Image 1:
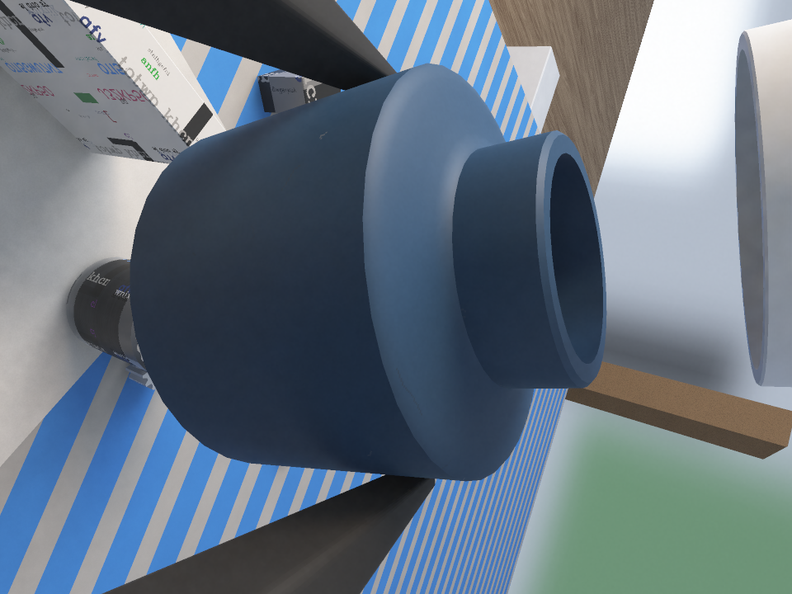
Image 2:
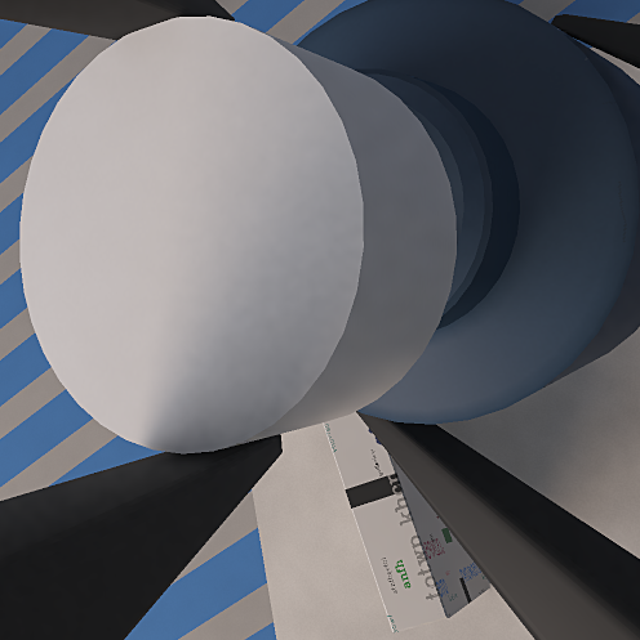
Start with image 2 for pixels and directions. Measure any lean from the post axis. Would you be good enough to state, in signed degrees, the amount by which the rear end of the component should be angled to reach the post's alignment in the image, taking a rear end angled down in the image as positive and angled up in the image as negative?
+3°

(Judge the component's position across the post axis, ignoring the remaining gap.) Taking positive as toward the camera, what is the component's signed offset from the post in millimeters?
+1.8 mm

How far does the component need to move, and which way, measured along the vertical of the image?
5.1 mm toward the top

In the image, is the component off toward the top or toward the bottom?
Bottom
